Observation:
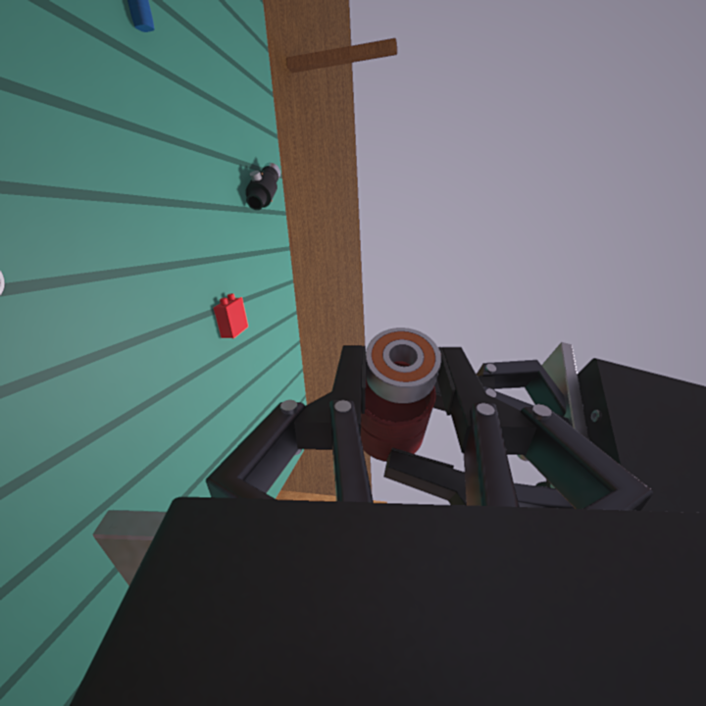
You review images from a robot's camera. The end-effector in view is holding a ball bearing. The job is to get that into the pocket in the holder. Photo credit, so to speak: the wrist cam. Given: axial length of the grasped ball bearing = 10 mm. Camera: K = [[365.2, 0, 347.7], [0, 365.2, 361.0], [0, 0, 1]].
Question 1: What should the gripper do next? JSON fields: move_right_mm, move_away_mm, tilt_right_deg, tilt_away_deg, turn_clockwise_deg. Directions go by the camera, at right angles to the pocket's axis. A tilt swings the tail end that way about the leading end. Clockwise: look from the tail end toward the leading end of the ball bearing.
{"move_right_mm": -1.1, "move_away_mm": -3.1, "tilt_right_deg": 0, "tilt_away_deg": 3, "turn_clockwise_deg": 0}
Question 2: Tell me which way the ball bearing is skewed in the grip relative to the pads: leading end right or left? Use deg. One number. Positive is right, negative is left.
0
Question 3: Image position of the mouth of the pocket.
x=394, y=390
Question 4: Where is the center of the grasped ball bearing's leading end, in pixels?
x=400, y=372
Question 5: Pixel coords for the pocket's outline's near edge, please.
x=390, y=420
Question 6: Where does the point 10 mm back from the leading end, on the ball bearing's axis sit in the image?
x=403, y=356
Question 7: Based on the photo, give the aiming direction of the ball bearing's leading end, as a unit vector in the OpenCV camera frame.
[0.02, 0.59, 0.81]
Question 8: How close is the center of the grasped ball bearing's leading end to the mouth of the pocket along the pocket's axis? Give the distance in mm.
8 mm
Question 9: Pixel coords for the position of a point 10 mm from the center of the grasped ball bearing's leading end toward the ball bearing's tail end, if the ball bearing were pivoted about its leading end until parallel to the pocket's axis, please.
x=403, y=355
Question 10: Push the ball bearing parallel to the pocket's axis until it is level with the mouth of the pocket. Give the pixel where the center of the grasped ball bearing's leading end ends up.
x=398, y=384
